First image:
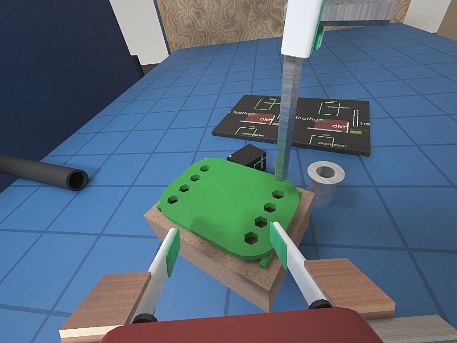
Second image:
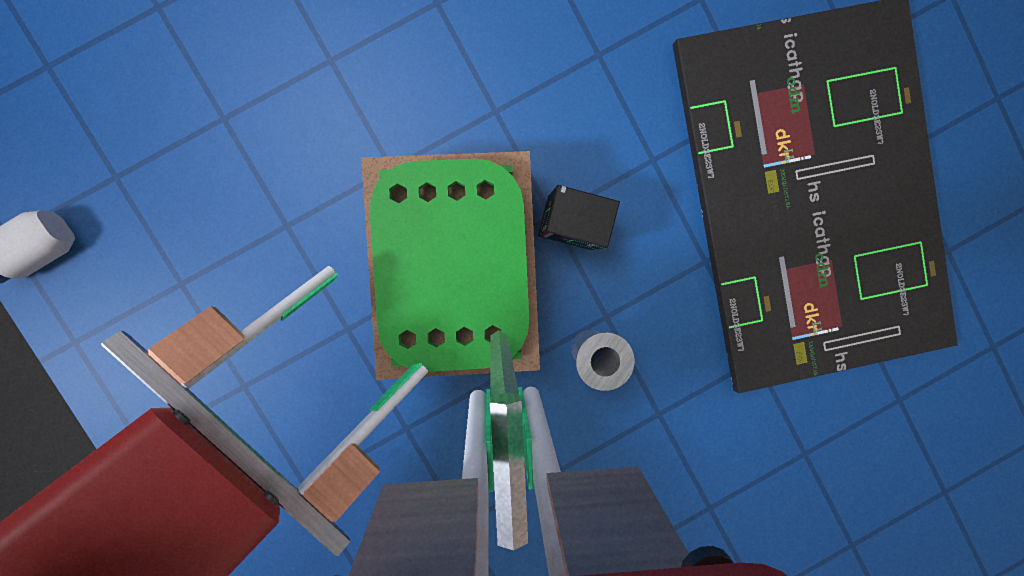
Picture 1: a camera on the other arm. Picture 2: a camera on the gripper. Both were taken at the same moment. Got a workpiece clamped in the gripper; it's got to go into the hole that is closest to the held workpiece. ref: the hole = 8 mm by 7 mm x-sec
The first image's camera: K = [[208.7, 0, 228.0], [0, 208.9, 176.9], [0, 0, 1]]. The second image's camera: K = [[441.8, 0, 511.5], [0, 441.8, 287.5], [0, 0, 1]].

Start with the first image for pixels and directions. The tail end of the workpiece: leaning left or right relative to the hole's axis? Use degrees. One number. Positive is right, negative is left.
+2

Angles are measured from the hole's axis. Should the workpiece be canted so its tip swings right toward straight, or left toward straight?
Right

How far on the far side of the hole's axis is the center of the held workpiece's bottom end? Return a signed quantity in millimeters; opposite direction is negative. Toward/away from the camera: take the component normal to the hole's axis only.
+2

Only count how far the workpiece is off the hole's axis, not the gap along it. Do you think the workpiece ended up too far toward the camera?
No

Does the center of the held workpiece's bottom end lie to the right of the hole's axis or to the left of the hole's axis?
right
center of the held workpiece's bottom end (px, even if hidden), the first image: x=280, y=178
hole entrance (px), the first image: x=278, y=194
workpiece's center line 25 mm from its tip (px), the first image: x=284, y=142
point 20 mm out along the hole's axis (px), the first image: x=279, y=170
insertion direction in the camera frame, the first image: [0.13, 0.73, 0.67]
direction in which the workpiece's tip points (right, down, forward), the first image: [0.10, 0.72, 0.69]
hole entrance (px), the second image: x=493, y=334
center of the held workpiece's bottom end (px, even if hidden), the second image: x=499, y=339
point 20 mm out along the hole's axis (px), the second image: x=493, y=343
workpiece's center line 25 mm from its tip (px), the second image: x=500, y=355
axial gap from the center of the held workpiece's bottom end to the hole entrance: 12 mm
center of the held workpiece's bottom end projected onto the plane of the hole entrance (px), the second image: x=498, y=334
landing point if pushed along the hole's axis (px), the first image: x=279, y=191
